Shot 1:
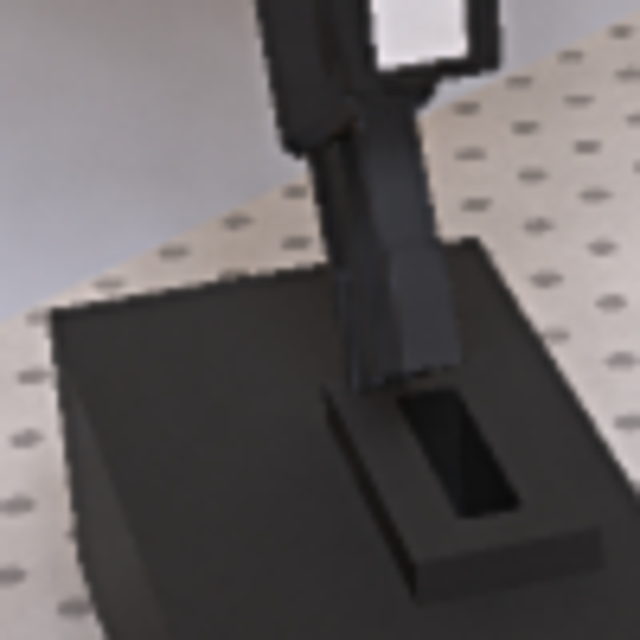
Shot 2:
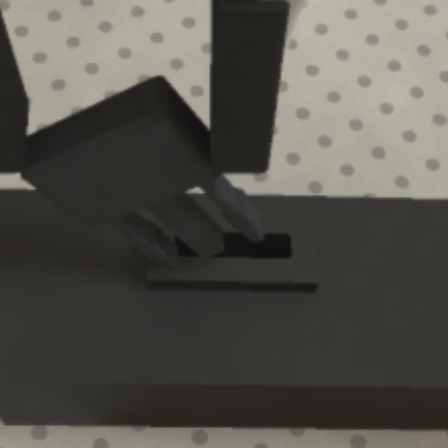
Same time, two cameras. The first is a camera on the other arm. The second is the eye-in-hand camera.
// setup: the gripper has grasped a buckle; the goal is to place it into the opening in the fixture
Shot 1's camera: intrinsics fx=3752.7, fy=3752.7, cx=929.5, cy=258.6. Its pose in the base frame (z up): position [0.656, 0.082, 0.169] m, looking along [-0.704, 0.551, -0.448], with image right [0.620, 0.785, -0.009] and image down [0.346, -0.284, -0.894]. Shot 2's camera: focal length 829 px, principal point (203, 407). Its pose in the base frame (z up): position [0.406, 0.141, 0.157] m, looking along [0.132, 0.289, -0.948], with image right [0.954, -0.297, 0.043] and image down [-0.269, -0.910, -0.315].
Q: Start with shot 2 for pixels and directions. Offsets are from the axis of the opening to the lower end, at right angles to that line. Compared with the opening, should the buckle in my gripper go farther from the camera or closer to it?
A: It should go farther from the camera.
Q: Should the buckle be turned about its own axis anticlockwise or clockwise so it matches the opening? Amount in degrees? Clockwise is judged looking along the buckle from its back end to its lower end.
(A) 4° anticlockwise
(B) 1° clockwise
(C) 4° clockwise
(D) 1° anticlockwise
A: C
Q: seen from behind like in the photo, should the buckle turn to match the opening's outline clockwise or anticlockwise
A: clockwise
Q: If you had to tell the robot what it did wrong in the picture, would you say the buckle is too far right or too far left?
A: I'd say it's too far left.
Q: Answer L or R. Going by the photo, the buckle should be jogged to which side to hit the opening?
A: R
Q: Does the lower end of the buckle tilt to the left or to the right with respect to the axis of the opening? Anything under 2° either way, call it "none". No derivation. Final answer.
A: Right
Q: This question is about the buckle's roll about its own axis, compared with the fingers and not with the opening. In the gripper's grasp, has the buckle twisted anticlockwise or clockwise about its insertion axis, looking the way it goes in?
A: Anticlockwise
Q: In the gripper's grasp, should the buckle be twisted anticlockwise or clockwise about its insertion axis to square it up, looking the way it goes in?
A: Clockwise
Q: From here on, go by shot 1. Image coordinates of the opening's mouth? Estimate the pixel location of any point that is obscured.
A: (457, 451)
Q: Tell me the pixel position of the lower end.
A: (405, 379)
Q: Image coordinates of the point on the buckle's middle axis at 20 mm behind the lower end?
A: (357, 121)
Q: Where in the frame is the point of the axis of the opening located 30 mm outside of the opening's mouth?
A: (430, 90)
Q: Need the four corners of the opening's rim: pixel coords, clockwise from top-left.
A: (393, 396), (455, 385), (525, 508), (459, 521)
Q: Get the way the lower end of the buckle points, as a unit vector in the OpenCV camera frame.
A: [0.19, 0.98, -0.06]
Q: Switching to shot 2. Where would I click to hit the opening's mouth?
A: (233, 245)
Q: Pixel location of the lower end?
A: (214, 244)
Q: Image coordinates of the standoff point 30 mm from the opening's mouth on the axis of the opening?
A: (249, 137)
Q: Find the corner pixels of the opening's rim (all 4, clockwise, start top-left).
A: (174, 231), (291, 233), (292, 258), (173, 256)
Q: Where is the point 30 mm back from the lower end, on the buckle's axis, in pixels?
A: (110, 147)
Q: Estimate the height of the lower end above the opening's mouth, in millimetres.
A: 5 mm
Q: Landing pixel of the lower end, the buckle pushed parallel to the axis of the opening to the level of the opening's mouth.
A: (212, 258)
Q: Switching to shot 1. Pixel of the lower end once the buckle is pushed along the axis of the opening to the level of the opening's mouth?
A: (409, 436)
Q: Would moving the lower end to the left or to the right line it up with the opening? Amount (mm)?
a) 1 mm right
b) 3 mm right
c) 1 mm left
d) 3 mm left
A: b
